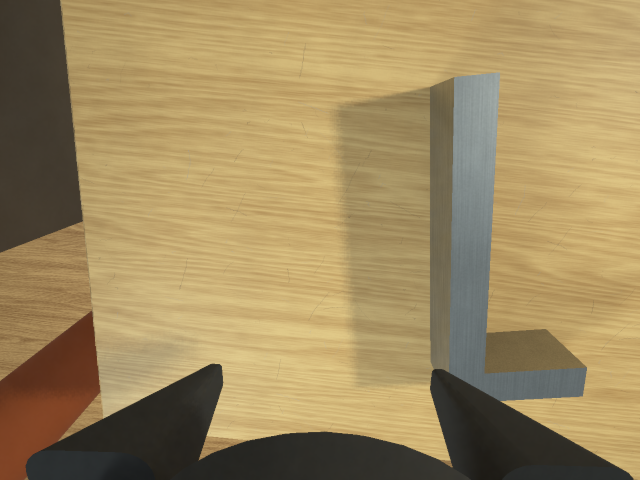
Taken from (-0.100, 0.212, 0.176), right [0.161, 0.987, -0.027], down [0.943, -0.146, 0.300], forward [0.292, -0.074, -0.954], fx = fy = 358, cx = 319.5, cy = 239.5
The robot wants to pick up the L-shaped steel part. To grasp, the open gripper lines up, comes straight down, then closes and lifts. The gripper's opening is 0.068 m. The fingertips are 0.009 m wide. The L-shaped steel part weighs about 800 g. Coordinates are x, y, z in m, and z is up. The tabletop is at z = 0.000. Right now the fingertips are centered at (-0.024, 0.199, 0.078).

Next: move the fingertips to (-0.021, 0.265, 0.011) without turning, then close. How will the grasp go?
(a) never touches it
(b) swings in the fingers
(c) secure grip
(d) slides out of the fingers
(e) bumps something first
c
